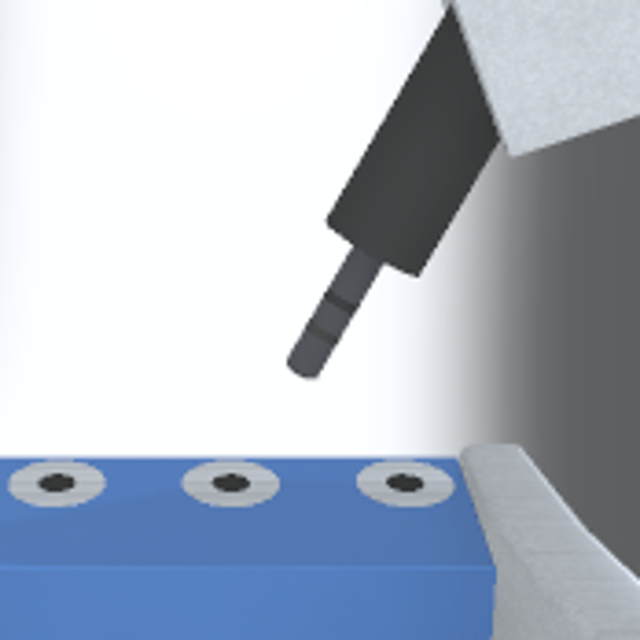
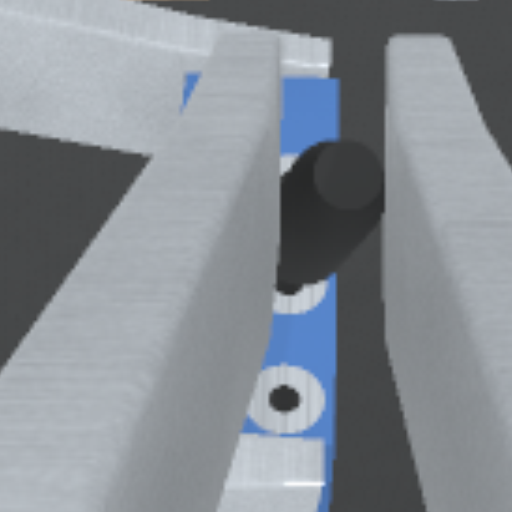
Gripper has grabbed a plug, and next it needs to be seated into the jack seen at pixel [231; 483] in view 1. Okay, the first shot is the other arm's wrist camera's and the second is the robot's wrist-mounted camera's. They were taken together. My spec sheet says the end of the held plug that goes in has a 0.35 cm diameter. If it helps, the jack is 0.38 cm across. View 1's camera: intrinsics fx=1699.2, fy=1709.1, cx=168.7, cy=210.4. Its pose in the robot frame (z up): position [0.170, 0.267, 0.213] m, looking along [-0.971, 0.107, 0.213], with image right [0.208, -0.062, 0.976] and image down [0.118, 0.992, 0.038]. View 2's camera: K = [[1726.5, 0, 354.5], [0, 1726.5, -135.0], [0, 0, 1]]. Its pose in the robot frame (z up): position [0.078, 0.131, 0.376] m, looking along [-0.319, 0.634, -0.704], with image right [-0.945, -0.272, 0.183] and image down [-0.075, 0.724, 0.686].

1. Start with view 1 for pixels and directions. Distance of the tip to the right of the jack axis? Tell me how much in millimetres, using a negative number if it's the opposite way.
6.4
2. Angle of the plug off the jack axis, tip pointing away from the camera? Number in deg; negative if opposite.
-9
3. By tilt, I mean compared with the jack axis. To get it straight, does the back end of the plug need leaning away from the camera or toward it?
Toward the camera
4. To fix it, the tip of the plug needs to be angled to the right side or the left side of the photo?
It needs to be angled to the right side.
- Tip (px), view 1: (299, 373)
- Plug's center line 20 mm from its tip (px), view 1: (404, 193)
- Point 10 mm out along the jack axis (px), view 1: (232, 390)
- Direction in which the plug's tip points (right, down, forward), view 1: [-0.48, 0.86, 0.17]
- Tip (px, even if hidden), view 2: (286, 261)
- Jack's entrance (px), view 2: (289, 283)
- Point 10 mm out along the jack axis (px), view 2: (291, 231)
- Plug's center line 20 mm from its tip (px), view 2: (309, 228)
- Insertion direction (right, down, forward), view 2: [-0.06, 0.79, 0.61]
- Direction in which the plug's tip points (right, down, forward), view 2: [-0.16, 0.39, 0.91]
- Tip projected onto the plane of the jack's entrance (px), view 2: (283, 324)
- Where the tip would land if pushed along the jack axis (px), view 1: (296, 485)
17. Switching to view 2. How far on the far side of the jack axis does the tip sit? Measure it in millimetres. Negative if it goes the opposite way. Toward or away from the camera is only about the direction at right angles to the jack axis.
-6.4
